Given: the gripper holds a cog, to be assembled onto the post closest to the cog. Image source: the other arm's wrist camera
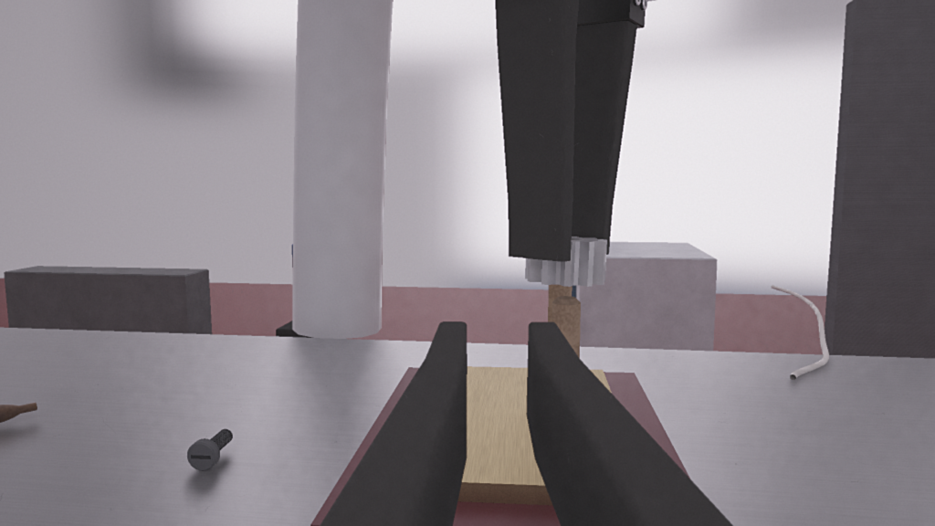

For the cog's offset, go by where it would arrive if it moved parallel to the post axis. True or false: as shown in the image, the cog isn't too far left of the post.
False

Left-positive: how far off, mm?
1 mm

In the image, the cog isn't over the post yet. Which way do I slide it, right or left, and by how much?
Right, 1 mm

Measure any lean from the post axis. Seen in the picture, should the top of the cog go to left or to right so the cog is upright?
left

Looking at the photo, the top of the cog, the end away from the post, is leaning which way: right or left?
right
